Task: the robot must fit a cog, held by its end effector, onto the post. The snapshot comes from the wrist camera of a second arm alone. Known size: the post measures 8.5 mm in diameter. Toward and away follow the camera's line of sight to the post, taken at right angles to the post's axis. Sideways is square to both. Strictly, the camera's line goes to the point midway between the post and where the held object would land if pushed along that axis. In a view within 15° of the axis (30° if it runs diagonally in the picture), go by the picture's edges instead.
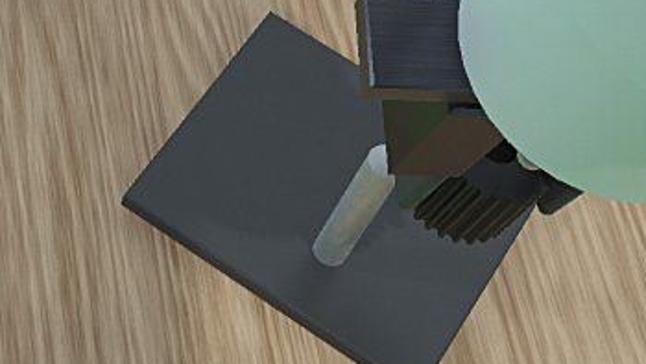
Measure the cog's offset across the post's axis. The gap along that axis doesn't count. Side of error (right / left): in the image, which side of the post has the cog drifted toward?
Right

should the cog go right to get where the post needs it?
no

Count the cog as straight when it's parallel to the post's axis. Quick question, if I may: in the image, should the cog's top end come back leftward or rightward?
It should come back 4.6° leftward.

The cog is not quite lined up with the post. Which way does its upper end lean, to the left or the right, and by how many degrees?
To the right, 4.6°
